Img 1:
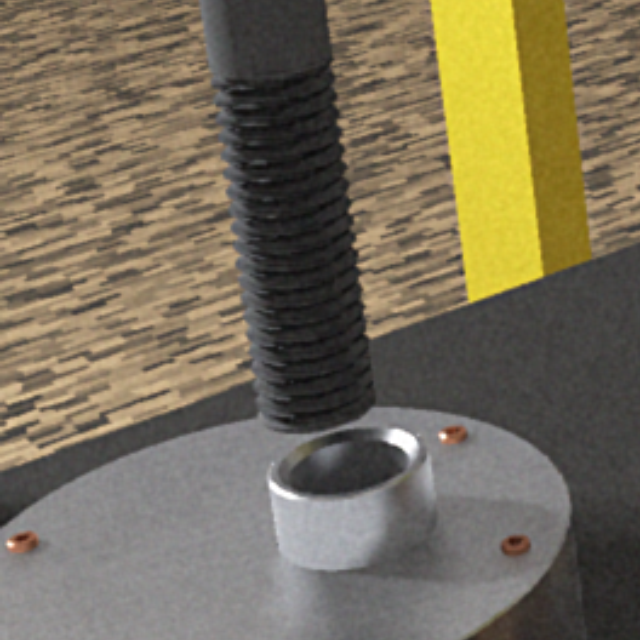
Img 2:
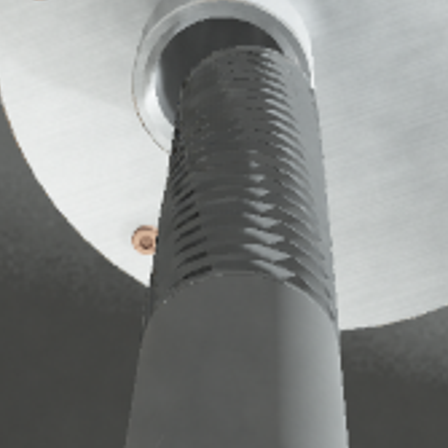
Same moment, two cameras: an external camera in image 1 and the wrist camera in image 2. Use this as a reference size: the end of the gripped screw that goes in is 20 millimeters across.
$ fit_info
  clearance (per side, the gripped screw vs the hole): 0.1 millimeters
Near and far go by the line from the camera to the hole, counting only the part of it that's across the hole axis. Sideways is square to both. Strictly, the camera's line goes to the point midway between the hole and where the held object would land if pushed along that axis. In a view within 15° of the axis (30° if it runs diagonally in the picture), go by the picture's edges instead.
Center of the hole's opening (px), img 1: (348, 460)
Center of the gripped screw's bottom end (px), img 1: (318, 411)
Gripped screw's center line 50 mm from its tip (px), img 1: (281, 135)
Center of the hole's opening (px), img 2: (222, 87)
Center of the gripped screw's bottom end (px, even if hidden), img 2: (247, 109)
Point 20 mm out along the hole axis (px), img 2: (218, 135)
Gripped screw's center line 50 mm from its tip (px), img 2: (242, 289)
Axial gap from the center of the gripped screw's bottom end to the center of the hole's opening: 10 mm
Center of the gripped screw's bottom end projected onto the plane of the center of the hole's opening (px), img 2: (248, 86)
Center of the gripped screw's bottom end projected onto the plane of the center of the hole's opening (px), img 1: (325, 462)
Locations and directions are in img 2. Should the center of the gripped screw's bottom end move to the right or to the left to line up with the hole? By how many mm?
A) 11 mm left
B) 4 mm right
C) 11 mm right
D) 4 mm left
D
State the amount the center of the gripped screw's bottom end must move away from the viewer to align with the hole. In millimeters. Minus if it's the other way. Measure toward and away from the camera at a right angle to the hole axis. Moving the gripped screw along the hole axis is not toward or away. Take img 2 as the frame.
0
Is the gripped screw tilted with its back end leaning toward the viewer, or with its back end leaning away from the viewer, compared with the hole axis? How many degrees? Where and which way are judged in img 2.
Away, 3°
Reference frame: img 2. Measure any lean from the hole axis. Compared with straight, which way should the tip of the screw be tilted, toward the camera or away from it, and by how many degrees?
Away from the camera, 3°
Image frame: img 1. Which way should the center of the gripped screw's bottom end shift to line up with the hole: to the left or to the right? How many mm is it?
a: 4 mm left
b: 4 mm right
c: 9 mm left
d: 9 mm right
b
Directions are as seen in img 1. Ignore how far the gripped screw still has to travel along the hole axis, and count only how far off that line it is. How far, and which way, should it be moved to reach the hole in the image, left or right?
4 mm right
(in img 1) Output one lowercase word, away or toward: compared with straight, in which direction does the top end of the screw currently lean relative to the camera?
away
